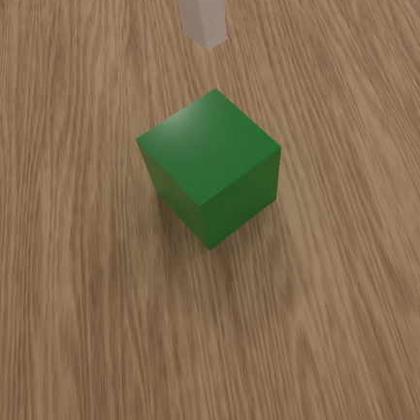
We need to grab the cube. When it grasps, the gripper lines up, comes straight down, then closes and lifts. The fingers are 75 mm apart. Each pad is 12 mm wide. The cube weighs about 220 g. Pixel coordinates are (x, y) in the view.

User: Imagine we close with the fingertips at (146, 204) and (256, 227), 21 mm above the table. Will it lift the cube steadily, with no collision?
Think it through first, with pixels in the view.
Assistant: Way in: clear.
The fingers overlap it by 41 mm from their tips.
They meet a corner or a slope.
That's too steep for friction to hold.
Answer: No.
